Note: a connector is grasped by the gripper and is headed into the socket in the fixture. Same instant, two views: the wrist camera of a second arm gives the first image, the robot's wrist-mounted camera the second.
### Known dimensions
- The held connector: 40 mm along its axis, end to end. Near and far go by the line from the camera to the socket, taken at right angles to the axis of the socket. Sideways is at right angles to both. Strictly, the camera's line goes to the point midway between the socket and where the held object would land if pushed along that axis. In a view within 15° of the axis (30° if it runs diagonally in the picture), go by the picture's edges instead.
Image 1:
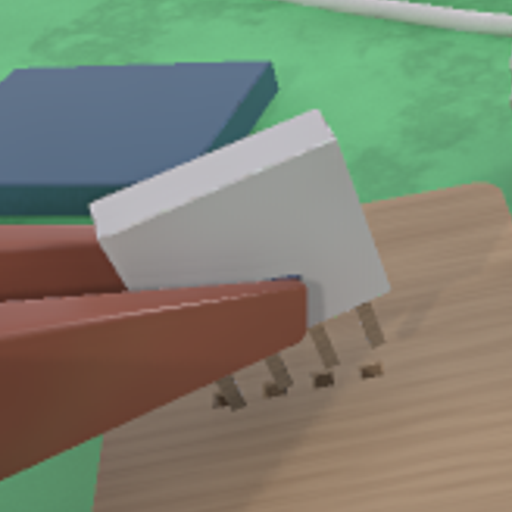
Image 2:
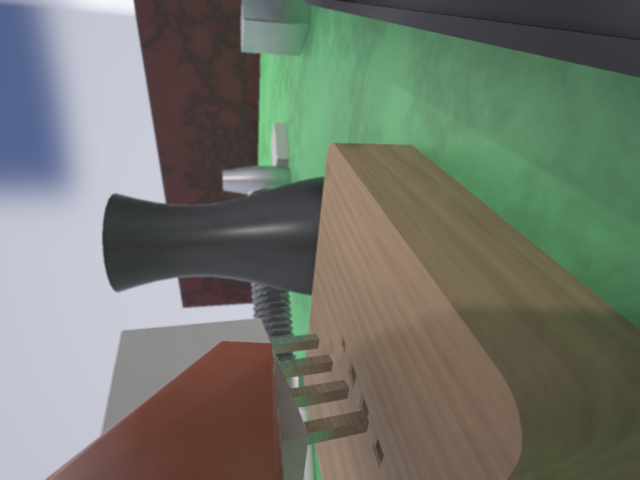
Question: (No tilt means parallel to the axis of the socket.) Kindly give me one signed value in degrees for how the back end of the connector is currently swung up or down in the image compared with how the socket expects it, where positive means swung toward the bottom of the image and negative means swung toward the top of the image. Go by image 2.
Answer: +2°

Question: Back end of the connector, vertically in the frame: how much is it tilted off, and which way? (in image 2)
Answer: 2°, down

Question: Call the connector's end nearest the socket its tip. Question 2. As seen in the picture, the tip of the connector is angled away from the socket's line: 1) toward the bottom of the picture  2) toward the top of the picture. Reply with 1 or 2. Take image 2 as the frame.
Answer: 2

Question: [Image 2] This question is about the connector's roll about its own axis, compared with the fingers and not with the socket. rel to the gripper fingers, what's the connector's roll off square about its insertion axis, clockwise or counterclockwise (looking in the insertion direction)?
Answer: clockwise

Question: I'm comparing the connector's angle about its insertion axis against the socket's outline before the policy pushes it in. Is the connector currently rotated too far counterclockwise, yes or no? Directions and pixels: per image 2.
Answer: Yes.

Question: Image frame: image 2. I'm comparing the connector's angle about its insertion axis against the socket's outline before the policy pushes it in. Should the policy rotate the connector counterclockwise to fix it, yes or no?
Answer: No.

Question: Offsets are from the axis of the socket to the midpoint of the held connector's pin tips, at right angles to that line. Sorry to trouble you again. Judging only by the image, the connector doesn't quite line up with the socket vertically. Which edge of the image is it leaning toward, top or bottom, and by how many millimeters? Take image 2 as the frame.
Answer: Top, 3.2 mm

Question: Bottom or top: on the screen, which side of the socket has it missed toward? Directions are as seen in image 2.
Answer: top

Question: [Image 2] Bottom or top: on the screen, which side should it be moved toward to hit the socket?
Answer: bottom

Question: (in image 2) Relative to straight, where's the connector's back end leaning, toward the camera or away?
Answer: It's leaning toward the camera.

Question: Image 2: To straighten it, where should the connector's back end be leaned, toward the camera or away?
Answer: It should be leaned away from the camera.
